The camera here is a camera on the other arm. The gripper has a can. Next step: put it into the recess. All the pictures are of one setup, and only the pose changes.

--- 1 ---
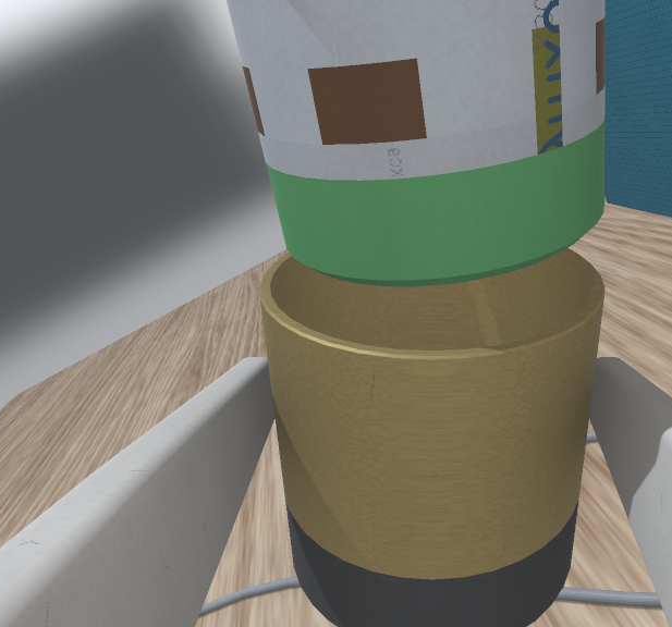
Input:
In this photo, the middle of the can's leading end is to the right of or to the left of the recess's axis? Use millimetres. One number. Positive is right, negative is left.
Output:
2.1
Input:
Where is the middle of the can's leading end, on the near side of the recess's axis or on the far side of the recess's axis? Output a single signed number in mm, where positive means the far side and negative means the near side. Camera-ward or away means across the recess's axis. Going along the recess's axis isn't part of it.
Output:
1.7

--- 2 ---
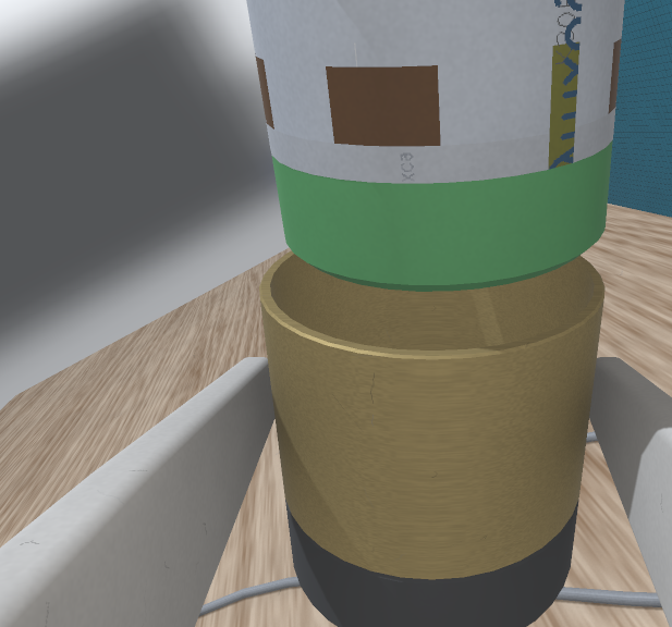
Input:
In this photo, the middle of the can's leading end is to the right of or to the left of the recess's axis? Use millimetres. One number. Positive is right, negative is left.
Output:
2.2
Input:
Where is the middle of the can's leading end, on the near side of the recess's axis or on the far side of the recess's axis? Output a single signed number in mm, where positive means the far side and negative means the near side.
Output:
1.3

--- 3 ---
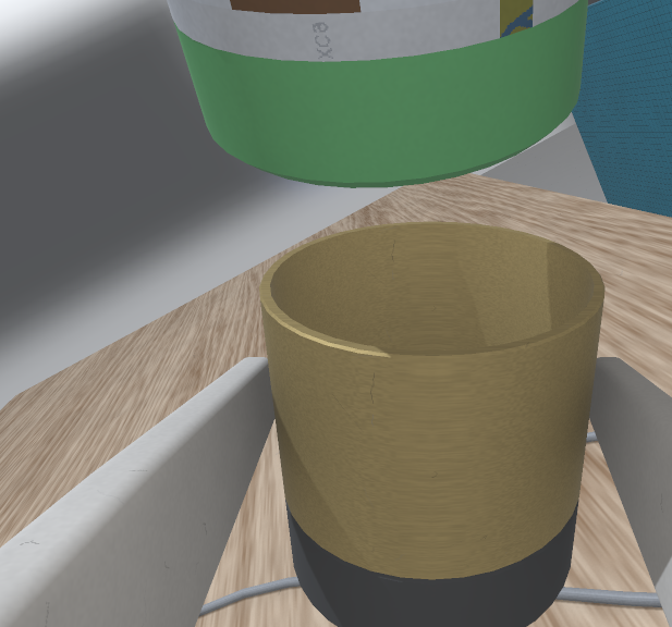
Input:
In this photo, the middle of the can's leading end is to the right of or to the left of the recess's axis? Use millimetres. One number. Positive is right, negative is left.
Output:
-6.2
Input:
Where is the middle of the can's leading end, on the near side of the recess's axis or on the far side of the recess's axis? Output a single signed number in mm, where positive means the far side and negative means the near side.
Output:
-5.9

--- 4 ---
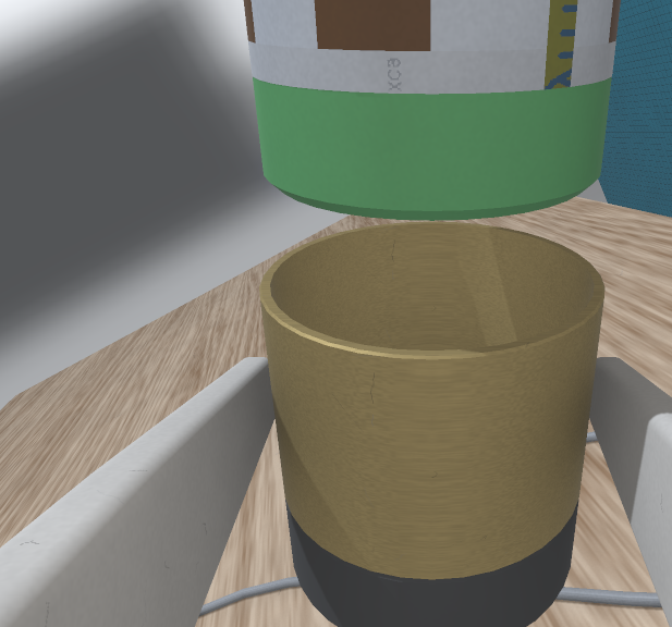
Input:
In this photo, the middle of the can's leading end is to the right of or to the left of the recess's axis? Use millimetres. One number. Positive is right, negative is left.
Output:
0.0
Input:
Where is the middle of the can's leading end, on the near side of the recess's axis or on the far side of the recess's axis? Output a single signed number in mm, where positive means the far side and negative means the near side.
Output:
0.0

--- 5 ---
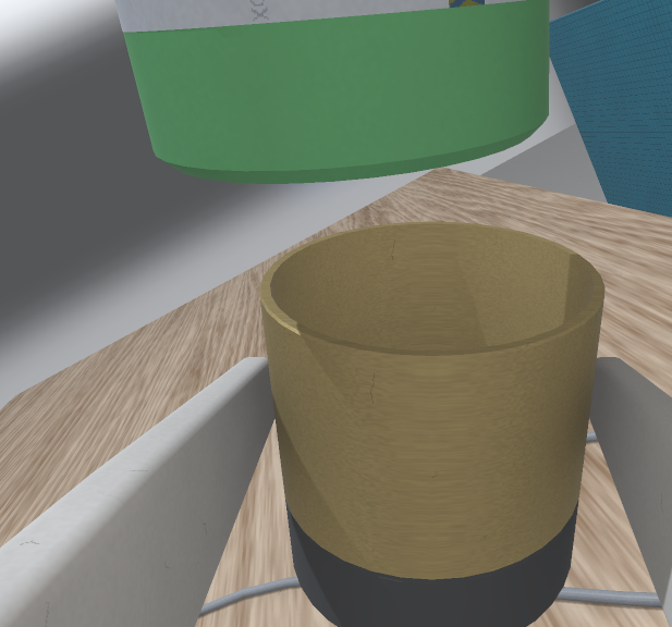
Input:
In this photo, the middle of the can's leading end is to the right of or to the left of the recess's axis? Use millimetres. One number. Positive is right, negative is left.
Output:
-12.1
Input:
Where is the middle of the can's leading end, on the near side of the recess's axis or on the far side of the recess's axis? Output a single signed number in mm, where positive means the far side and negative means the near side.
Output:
-12.5

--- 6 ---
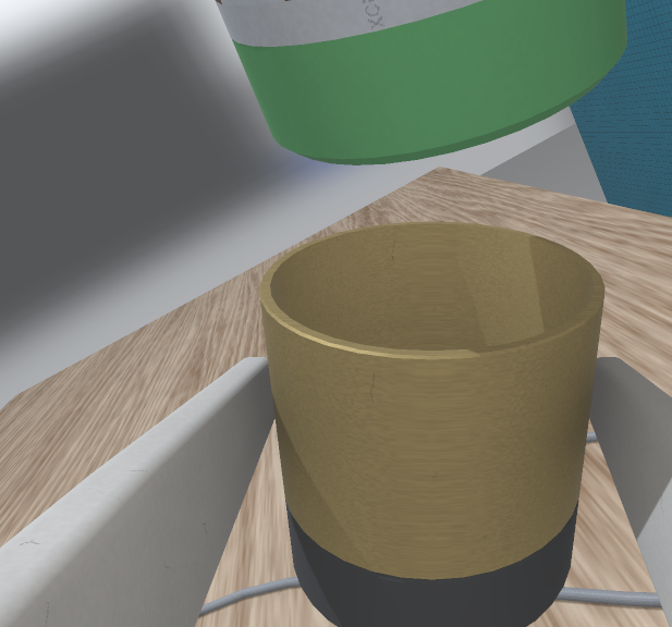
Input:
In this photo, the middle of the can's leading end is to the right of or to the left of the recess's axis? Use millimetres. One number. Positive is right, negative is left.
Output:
2.0
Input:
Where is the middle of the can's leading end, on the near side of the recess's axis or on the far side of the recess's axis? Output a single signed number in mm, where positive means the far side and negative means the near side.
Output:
-2.4

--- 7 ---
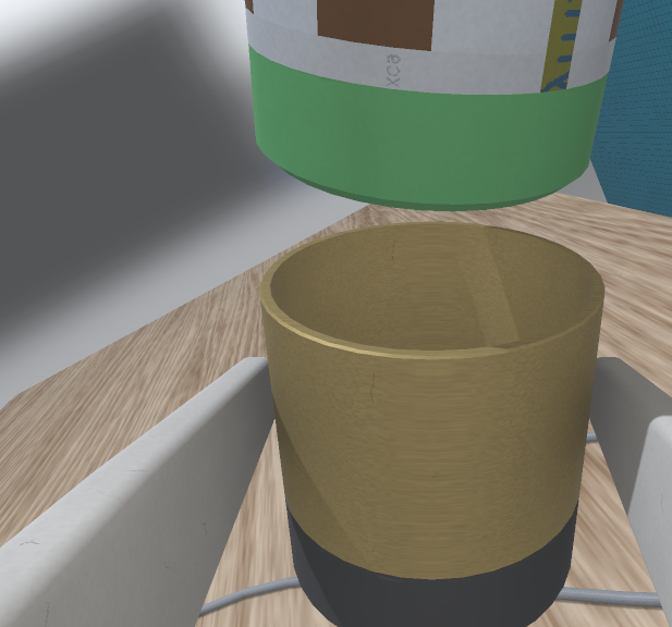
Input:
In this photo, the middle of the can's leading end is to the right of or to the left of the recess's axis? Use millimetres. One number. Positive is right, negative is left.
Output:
-1.4
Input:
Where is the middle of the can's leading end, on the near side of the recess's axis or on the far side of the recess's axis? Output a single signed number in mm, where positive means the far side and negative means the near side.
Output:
2.9

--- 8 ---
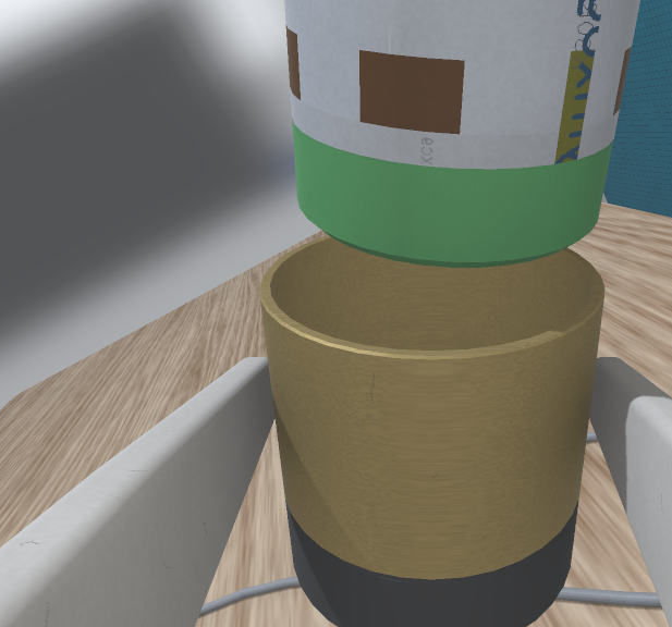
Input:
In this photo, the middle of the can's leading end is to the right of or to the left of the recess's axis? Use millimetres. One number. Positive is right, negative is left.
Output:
2.9
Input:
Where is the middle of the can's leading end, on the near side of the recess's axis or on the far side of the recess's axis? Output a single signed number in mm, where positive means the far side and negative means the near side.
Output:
10.3
